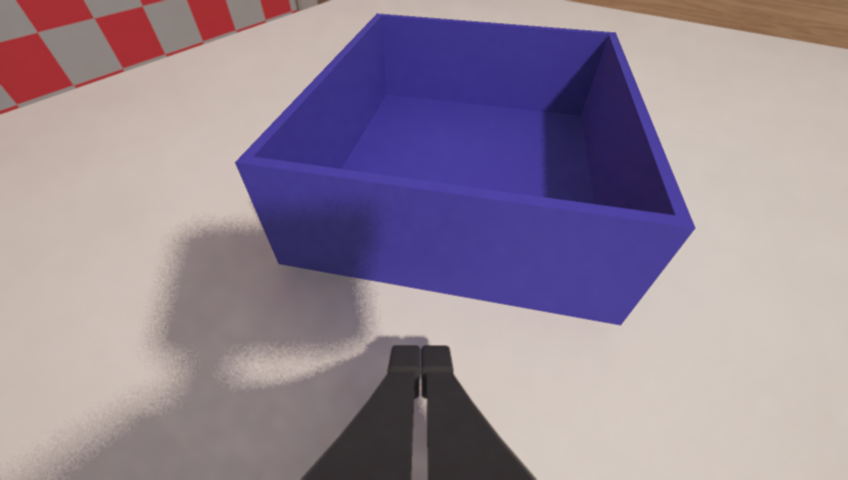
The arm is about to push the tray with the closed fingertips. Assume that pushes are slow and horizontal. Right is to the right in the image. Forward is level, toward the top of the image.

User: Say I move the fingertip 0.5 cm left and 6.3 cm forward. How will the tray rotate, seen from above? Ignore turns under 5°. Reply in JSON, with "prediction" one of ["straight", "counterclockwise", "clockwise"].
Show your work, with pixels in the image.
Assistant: The push goes from (420, 358) to (409, 213).
In the image, it goes mostly up.
The center of mass is at (468, 146). Projected to the push's height, it's at (467, 154).
The push's line passes left of the center of mass.
Pushing up, left of the center of mass, turns it clockwise.
Answer: {"prediction": "clockwise"}

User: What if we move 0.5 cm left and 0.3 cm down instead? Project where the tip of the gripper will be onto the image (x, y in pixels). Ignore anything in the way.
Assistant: (403, 363)

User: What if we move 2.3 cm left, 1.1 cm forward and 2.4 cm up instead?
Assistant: (334, 280)

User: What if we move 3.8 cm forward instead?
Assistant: (421, 260)

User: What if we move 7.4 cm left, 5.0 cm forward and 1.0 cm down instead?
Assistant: (238, 252)

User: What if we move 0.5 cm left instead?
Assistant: (402, 358)
